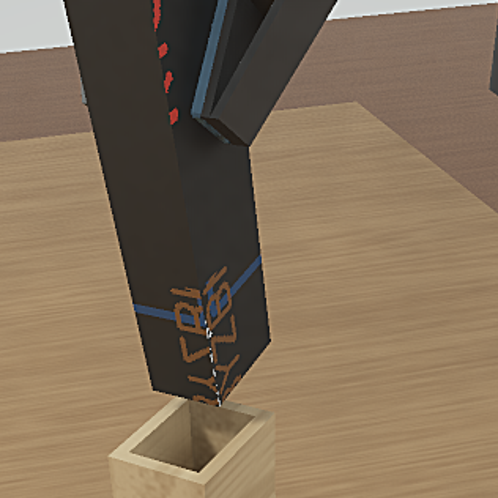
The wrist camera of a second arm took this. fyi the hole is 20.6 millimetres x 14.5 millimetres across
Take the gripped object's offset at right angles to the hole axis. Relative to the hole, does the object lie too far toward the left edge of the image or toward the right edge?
It lies too far toward the right edge.
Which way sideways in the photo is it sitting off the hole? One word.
right
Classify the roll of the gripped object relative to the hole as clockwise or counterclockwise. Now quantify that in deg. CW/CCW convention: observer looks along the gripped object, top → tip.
0 degrees
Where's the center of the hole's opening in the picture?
[193, 433]
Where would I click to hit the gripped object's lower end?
[212, 365]
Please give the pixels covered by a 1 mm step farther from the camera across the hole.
3.0
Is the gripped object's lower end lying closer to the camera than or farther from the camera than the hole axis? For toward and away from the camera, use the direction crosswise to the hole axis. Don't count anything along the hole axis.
farther
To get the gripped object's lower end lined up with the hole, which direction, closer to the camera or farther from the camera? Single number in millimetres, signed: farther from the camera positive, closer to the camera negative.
-13.1
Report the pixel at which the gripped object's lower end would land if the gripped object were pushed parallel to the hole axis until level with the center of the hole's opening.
[214, 395]
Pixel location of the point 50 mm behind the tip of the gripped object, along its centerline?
[166, 96]
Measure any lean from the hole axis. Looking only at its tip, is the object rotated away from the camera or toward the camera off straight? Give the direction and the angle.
Away from the camera, 8°
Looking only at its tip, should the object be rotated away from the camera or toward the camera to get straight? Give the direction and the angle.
Toward the camera, 8°
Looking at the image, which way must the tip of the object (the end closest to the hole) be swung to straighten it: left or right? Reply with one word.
left
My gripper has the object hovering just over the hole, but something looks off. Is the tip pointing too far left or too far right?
Too far right.
